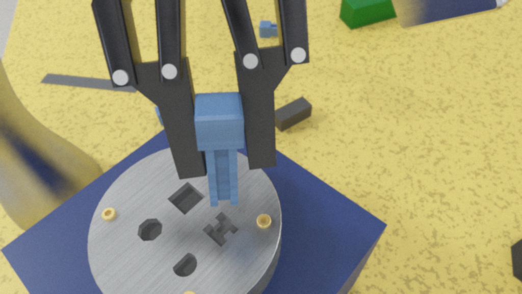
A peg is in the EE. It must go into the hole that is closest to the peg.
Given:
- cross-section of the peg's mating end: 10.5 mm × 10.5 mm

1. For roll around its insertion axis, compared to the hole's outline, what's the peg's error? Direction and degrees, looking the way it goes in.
Clockwise 41°
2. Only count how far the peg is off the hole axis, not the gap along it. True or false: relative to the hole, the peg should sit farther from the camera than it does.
False
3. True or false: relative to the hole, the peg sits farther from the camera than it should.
True
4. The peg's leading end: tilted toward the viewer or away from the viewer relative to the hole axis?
toward
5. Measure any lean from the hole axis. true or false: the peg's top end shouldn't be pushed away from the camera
true
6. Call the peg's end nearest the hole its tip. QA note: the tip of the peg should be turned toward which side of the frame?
Right
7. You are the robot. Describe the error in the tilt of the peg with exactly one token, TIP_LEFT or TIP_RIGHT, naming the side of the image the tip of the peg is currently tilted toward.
TIP_LEFT
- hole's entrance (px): (221, 228)
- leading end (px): (223, 195)
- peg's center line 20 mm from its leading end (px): (221, 158)
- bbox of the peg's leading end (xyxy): [210, 185, 238, 206]
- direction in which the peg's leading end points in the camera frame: [-0.03, 0.75, 0.66]
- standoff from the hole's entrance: 21.7 mm
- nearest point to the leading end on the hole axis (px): (214, 204)
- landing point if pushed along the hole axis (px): (229, 220)
